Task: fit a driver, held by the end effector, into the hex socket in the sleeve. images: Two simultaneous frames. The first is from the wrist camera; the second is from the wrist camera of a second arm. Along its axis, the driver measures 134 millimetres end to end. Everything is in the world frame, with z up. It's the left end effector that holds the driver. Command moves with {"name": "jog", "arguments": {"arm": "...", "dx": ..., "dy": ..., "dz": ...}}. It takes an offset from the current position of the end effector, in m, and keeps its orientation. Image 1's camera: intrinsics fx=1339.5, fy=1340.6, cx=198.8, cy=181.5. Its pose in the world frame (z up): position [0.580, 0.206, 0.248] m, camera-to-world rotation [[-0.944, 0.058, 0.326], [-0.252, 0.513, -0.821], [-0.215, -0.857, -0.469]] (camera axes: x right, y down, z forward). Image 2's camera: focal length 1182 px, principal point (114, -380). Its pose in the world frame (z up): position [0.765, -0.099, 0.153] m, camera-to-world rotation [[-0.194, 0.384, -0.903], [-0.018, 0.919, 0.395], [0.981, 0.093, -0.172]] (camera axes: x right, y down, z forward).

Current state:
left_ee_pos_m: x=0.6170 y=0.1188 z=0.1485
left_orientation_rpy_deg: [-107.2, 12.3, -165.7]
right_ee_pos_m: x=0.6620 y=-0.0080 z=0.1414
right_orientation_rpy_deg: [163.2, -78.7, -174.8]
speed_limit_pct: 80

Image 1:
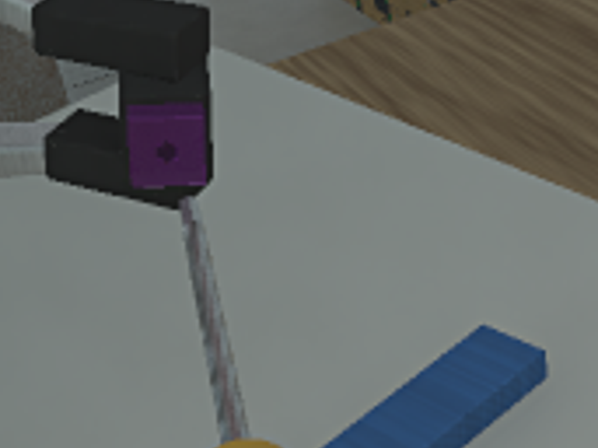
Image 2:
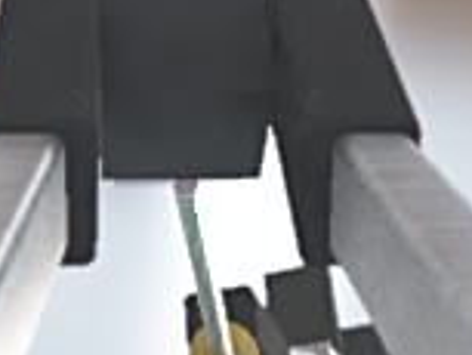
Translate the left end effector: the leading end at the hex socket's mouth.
{"name": "jog", "arguments": {"arm": "left", "dx": 0.0095, "dy": -0.0194, "dz": -0.0005}}
